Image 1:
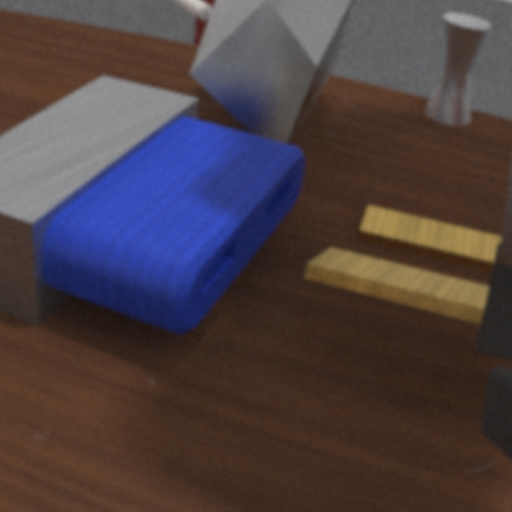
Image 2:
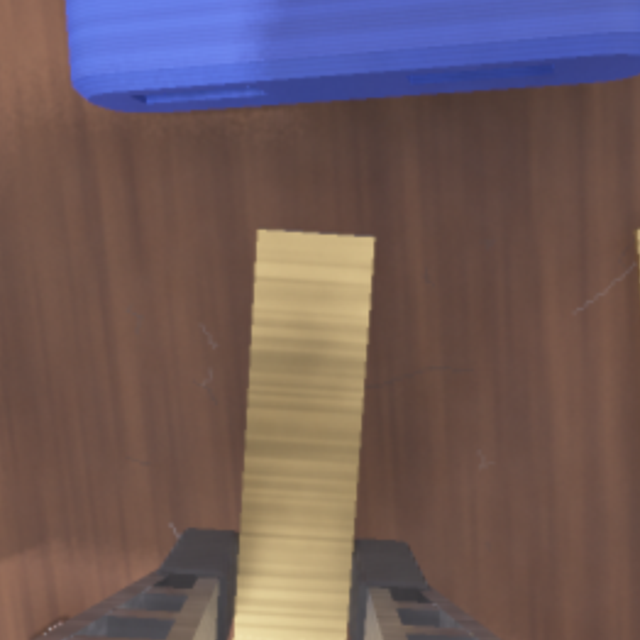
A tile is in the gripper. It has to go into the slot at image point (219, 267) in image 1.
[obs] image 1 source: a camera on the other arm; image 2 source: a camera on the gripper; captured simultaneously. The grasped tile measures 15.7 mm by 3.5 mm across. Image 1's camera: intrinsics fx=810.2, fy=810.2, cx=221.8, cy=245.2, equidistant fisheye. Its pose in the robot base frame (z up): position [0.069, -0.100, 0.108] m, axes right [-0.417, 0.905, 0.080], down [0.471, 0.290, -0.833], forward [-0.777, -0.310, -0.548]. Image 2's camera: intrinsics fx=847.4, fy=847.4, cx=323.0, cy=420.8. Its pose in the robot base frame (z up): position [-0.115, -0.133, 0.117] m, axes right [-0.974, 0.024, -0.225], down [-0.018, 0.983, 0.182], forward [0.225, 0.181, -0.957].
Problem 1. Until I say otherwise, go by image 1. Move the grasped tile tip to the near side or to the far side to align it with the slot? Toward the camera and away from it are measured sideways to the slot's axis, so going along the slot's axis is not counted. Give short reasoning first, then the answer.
Image 1: tip at [317, 261], slot at [219, 267]
Image 2: tip at [316, 233], slot at [198, 95]
Let g be the gap along the axis, d the offset away from image 1's camera, and s the offset downward in image 1
s ≈ -8.2 mm
In image 1 it looks 21.9 mm out along the axis: 0.95 g + 0.31 d + 0.01 s = 21.9
In image 2 it looks 15.0 mm across the axis (right is positive): 0.97 d - 0.25 s = 15.0
Solving: g = 18.8 mm, d = 13.4 mm
Final answer: Near side

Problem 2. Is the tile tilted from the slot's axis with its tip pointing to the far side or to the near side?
Far side

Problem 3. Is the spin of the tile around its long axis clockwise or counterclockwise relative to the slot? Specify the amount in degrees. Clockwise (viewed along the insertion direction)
Clockwise, 14 degrees

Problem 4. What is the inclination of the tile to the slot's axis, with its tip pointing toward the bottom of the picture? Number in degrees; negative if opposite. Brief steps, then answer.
Tip at [317, 261]
30 mm back along its center line: [438, 292]
If it were straight, that would be at [438, 300]
The difference has a component of 6.9 px toward the top of the picture
At about 4.37 px/mm, that's 6.9 / 4.37 = 1.6 mm
Its back end leans asin(1.6 / 30) = 3° that way, so its tip points toward the bottom of the picture
Final answer: 3
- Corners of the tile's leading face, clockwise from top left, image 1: [306, 263], [330, 247], [328, 260], [304, 277]
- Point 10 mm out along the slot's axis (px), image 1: [259, 280]
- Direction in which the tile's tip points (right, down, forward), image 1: [-0.88, -0.23, 0.42]
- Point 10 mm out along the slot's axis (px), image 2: [202, 172]
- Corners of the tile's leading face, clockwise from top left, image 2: [257, 228], [374, 236], [372, 239], [259, 231]
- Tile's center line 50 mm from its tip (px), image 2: [293, 591]
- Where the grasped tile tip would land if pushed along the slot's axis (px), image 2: [312, 88]
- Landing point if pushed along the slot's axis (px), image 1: [245, 239]

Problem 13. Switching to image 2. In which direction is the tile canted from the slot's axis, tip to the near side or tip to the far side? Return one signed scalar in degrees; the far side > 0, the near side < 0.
5

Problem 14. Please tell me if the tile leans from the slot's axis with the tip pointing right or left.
Right

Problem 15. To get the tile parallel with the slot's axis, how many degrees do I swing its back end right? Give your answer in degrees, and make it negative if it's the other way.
6
